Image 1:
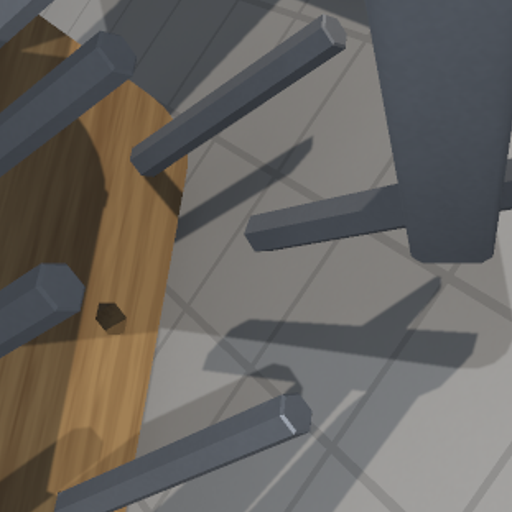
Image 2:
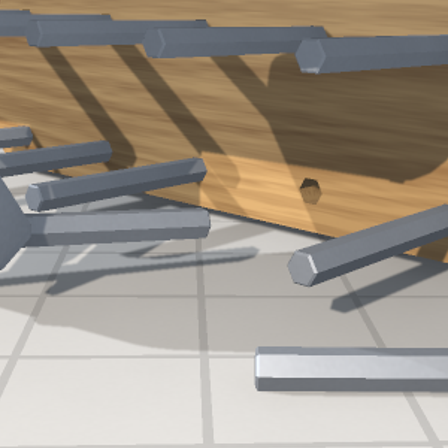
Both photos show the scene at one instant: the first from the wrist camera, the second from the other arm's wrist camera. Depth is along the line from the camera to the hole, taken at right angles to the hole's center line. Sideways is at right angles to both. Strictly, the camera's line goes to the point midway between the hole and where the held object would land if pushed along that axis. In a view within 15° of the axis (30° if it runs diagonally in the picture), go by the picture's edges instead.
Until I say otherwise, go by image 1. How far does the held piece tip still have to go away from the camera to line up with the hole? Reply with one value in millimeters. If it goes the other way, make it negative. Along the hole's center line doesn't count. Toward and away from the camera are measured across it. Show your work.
Image 1: leading end at (259, 233), hole at (111, 318)
Image 2: leading end at (205, 222), hole at (310, 191)
Let g be the gap along the axis, d the offset away from image 1's camera, and s the offset downward in image 1
s ≈ 0.0 mm
In image 1 it looks 21.5 mm out along the axis: 0.68 g + 0.74 d = 21.5
In image 2 it looks 18.1 mm out along the axis: 0.62 g - 0.42 d + 0.66 s = 18.1
Solving: g = 30.1 mm, d = 1.4 mm
Final answer: -1.4
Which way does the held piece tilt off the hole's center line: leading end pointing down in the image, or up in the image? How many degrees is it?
10° up
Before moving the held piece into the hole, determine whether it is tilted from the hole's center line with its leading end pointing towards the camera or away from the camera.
Away
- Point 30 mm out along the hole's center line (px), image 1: (253, 237)
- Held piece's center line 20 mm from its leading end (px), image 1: (356, 214)
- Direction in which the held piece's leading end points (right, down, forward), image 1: [-0.69, -0.02, 0.72]
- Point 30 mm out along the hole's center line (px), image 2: (201, 216)
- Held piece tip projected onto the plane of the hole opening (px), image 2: (314, 196)
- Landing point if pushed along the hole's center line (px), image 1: (117, 315)
